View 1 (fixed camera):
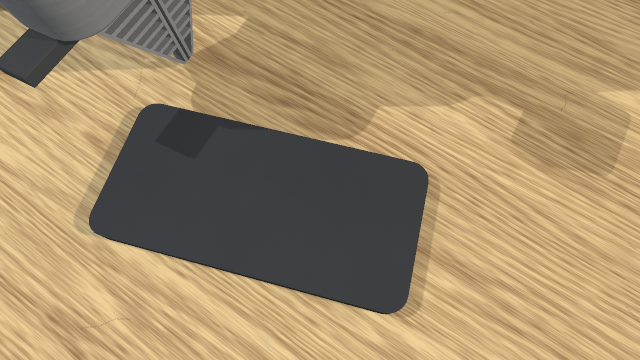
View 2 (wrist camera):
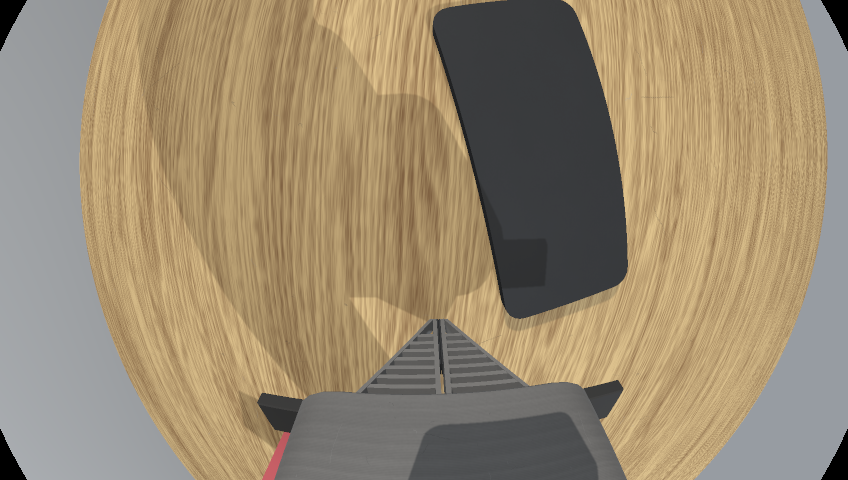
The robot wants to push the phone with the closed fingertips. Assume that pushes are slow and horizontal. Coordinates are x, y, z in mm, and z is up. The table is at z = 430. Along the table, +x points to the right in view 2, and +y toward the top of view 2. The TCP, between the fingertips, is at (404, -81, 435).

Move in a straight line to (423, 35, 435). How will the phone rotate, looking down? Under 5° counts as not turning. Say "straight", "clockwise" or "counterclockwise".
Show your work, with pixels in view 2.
The push goes from (438, 324) to (483, 81).
In view 2, it goes mostly up.
The center of mass is at (548, 152).
The push's line passes left of the center of mass.
Pushing up, left of the center of mass, turns it clockwise.
Answer: clockwise
